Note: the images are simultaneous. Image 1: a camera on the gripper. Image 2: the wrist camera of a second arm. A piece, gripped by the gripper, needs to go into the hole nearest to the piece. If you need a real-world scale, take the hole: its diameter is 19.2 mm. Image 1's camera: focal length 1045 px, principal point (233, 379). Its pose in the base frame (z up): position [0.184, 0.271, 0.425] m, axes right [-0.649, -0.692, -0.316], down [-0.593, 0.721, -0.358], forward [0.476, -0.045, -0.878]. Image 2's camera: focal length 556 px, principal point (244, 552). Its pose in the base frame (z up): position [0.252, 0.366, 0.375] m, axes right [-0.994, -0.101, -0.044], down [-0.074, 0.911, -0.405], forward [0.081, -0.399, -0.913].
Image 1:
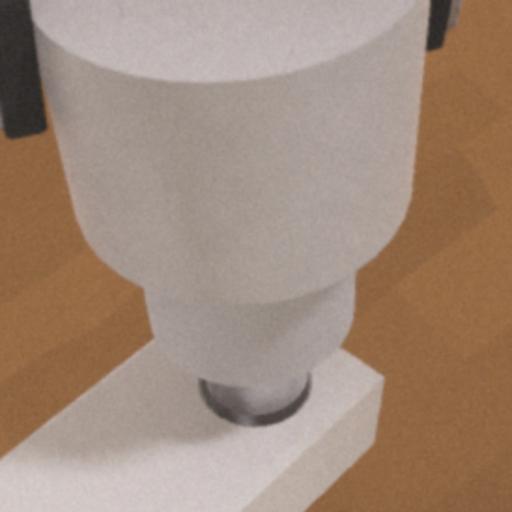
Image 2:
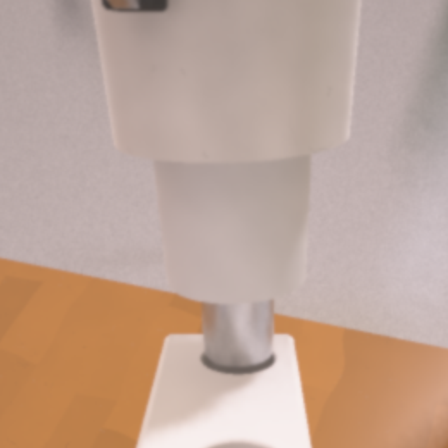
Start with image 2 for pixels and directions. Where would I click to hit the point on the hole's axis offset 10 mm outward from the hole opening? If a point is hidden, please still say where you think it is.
(238, 318)

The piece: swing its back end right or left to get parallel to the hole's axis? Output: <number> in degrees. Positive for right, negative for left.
1.5

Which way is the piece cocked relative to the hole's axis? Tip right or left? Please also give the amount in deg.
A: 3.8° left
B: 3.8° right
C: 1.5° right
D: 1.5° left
C

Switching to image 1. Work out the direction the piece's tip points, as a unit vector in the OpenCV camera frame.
[0.06, 0.60, 0.79]

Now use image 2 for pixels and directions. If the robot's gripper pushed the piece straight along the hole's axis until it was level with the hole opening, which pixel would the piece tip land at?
(238, 357)

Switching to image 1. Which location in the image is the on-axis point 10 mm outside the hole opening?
(255, 344)

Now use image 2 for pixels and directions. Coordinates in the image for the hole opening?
(238, 357)

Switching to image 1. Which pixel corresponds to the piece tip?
(256, 375)

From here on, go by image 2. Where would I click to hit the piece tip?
(238, 352)

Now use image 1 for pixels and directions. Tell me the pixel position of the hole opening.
(255, 380)

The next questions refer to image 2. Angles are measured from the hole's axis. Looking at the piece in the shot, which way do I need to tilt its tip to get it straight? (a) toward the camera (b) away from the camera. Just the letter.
a

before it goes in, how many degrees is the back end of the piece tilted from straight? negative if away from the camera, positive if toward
+2.5°

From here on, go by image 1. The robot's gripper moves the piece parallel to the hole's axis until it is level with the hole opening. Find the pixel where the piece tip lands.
(256, 380)

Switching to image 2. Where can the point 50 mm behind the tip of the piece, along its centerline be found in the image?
(230, 110)

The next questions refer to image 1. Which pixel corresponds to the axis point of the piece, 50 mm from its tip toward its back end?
(239, 154)
